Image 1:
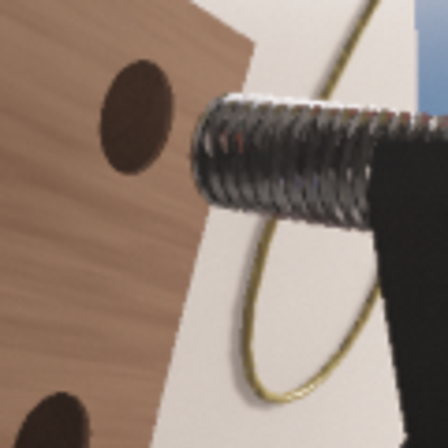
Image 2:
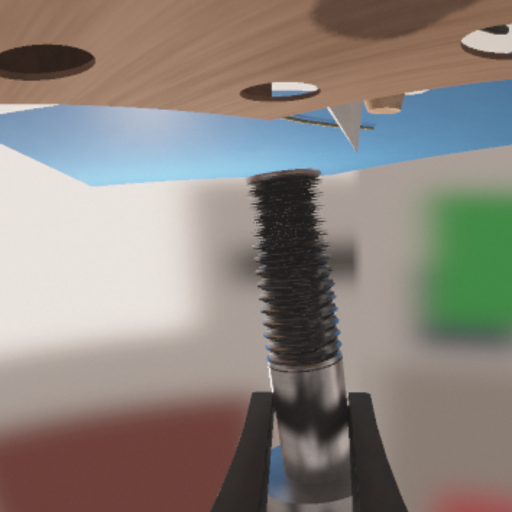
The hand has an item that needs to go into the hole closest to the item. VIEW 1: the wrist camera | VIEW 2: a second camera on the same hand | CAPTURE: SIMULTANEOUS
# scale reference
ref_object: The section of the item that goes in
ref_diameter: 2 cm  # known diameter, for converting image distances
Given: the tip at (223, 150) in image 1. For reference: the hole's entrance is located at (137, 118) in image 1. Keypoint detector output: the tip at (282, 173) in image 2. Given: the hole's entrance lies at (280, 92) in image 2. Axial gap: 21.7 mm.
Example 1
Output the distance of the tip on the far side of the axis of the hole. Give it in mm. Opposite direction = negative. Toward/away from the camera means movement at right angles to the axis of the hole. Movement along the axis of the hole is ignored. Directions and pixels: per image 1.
-2.6
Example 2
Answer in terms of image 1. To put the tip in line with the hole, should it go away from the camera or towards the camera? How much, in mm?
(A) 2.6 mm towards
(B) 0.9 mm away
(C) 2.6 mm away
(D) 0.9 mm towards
C
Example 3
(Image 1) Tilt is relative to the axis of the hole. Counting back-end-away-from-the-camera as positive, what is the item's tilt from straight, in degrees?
-4 degrees
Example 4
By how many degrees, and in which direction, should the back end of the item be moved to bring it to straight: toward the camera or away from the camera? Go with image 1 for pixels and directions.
4°, away from the camera
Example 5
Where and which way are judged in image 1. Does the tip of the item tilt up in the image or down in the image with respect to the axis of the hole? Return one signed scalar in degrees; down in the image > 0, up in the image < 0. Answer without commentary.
+3
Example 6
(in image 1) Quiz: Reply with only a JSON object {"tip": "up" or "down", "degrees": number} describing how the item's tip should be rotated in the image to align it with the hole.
{"tip": "up", "degrees": 3}
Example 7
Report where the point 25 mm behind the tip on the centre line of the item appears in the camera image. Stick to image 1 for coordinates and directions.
(348, 167)
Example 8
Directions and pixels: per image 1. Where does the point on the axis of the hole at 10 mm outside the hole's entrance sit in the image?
(181, 127)
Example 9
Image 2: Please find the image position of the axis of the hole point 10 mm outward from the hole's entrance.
(281, 130)
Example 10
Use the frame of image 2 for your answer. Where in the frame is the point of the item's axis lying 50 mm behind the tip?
(306, 367)
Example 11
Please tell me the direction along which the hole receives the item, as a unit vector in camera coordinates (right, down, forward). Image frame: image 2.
[-0.04, -0.98, -0.18]
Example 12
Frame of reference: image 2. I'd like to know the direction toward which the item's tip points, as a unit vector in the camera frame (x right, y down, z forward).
[-0.12, -0.98, -0.17]
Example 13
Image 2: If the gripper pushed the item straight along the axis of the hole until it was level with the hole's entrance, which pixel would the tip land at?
(278, 89)
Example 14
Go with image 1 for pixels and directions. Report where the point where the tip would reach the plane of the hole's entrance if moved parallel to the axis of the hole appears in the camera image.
(126, 129)
